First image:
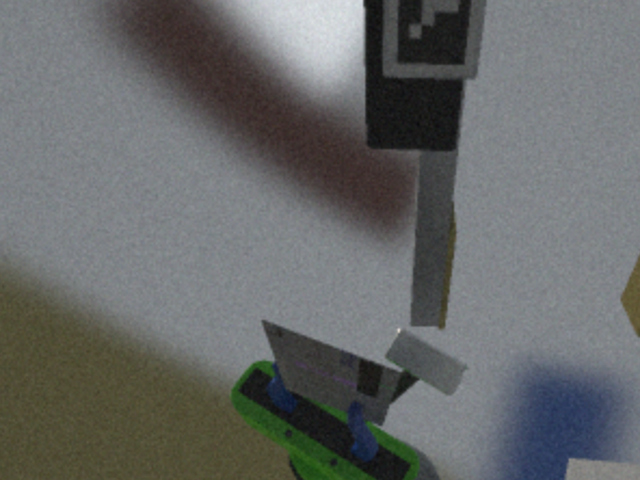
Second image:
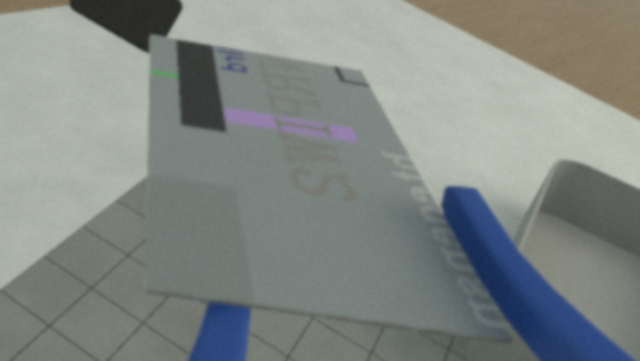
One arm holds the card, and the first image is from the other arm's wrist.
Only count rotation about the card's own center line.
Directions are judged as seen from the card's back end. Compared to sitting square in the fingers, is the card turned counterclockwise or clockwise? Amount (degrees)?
Clockwise, 11 deg
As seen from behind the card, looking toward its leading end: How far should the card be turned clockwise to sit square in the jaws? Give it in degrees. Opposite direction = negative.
-11
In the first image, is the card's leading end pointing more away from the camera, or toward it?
Toward
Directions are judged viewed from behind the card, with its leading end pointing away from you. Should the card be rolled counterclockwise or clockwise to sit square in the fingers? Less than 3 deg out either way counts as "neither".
Counterclockwise
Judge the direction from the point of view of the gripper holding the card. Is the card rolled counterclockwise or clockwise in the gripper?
Clockwise
